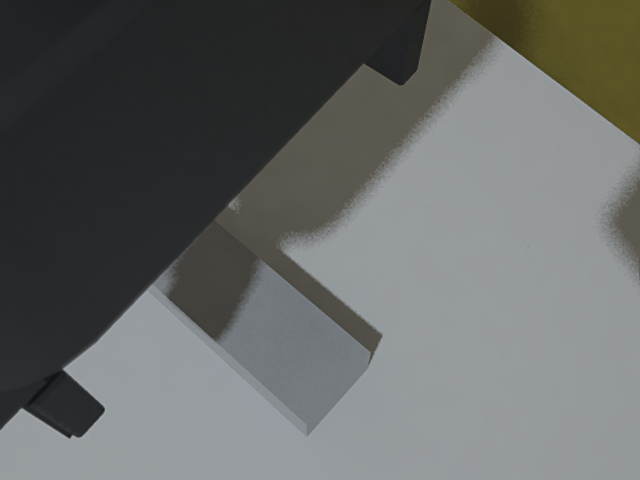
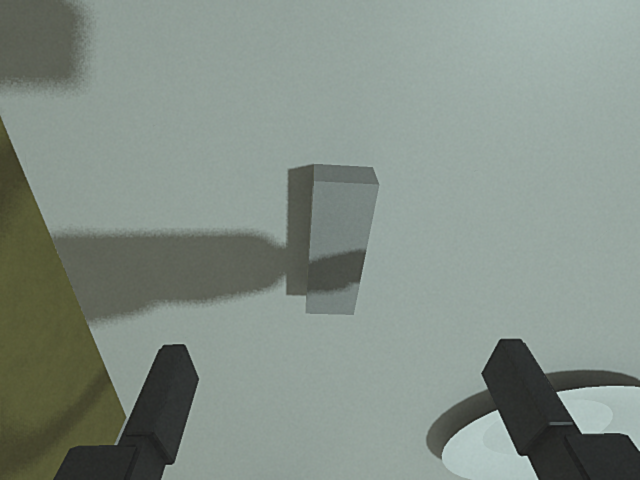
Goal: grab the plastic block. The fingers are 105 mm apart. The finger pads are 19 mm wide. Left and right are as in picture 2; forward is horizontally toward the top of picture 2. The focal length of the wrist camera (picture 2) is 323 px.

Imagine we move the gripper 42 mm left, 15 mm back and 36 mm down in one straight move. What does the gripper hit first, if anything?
Nothing
